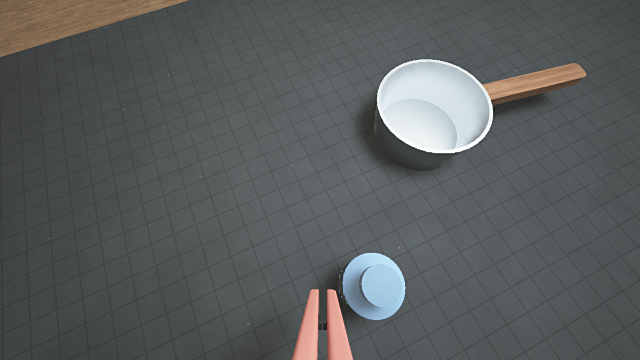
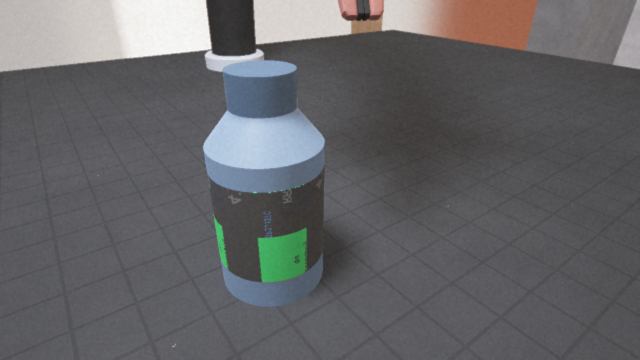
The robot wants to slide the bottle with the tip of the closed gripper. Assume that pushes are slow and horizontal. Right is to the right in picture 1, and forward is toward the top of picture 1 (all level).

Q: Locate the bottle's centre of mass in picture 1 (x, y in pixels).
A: (368, 284)
